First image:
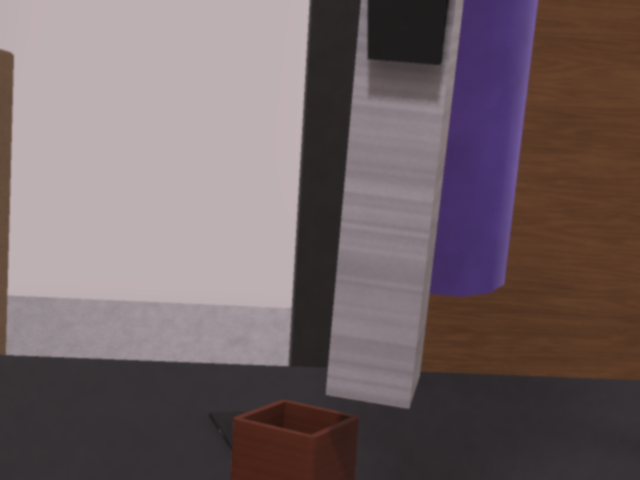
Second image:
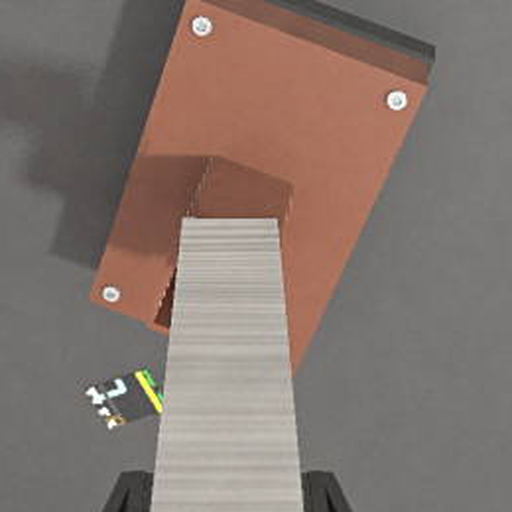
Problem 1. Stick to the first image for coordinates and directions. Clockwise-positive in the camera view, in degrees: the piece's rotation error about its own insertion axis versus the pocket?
-19°
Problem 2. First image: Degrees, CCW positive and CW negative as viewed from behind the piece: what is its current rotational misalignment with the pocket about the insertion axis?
19°
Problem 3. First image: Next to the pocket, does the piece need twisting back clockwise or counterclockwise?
clockwise
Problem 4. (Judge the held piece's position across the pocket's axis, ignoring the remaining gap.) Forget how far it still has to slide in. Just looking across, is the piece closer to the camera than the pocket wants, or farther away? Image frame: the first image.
closer
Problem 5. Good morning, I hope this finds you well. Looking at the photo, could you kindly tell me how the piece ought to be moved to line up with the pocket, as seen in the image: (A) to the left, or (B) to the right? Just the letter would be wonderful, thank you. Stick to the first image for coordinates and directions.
A
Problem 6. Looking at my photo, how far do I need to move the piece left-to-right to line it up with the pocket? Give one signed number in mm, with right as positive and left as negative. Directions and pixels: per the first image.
-17.1 mm
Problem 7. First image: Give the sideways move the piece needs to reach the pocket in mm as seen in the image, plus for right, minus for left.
-17.1 mm
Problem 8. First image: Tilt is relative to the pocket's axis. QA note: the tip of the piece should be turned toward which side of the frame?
Right
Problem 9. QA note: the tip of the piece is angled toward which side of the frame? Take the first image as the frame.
Left
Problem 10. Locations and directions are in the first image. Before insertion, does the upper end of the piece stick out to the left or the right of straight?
right
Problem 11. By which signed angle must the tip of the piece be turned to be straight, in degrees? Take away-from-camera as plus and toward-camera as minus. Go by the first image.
-10°
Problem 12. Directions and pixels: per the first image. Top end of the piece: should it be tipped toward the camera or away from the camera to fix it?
away
